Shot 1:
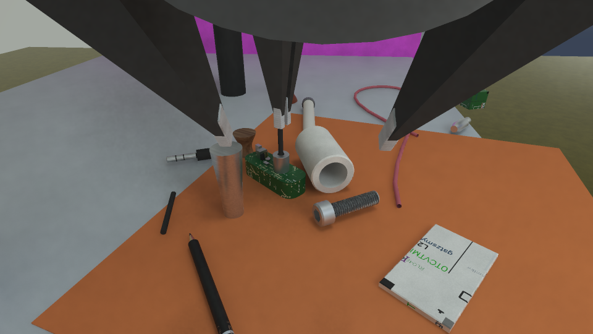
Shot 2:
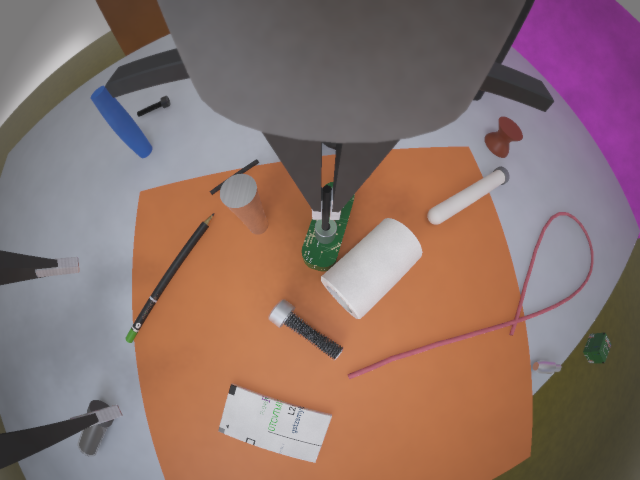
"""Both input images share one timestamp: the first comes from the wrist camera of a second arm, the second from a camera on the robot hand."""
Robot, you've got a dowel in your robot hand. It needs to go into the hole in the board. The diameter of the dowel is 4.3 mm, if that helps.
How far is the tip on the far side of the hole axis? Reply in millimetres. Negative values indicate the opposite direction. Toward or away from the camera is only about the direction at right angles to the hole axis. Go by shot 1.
-0.7
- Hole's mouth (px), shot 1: [280, 154]
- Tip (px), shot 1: [280, 154]
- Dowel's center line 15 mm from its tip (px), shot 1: [280, 138]
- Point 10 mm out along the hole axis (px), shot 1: [280, 143]
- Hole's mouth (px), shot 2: [325, 226]
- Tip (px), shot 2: [325, 226]
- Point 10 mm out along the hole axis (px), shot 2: [326, 220]
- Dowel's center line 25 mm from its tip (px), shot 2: [325, 211]
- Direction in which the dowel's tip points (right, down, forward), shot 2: [0.00, 0.32, 0.95]
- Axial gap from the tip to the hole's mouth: 0.1 mm
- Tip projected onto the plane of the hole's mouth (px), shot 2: [325, 227]
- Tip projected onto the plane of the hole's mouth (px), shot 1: [280, 154]
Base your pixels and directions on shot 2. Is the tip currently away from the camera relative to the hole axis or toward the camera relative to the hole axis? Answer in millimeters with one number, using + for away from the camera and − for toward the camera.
-0.4
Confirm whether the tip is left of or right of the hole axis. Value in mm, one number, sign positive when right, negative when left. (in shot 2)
-0.5
